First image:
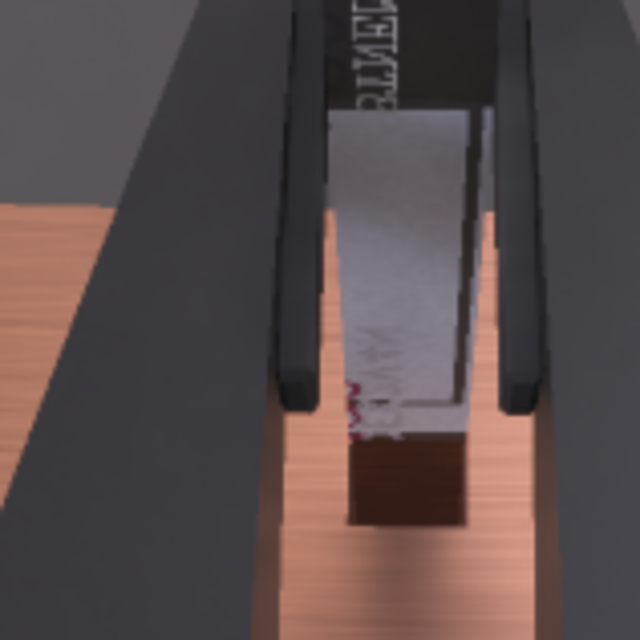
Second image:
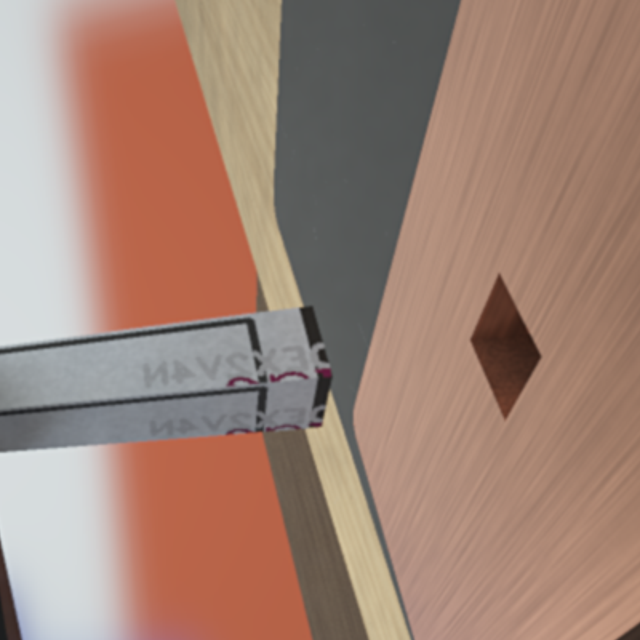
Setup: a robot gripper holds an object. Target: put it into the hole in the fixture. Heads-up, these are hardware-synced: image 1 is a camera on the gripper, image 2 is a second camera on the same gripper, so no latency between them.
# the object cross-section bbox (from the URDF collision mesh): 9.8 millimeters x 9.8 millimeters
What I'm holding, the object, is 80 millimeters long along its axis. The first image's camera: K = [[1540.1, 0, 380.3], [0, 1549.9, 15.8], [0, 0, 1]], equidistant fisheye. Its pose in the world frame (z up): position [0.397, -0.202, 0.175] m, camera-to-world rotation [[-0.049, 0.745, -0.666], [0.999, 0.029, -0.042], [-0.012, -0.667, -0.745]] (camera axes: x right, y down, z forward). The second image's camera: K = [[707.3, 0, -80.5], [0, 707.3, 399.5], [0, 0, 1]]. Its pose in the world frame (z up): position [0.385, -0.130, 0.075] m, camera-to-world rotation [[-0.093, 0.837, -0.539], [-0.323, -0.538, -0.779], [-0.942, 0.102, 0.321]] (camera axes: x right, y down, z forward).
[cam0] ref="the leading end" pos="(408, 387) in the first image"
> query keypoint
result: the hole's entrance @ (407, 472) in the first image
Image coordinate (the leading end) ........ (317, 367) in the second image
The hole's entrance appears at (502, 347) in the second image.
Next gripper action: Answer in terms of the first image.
It's lined up and straight, so slide it straight in.
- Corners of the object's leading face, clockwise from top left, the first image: (351, 336), (465, 337), (467, 439), (348, 438)
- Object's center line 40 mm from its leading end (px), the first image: (410, 89)
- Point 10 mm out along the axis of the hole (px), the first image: (408, 425)
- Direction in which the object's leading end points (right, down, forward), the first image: [0.01, 0.67, 0.75]
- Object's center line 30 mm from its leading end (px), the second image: (50, 394)
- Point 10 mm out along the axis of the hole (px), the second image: (392, 359)
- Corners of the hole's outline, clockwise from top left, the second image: (499, 271), (541, 356), (505, 421), (469, 340)
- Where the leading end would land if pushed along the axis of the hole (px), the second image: (502, 347)
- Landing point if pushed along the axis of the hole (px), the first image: (407, 472)
